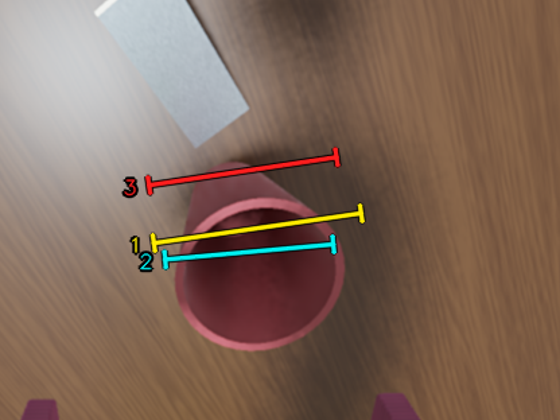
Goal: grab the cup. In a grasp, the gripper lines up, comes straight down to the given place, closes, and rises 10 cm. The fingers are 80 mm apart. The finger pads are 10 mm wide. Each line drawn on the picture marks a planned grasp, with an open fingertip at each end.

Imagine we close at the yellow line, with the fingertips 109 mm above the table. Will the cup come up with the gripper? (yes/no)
no
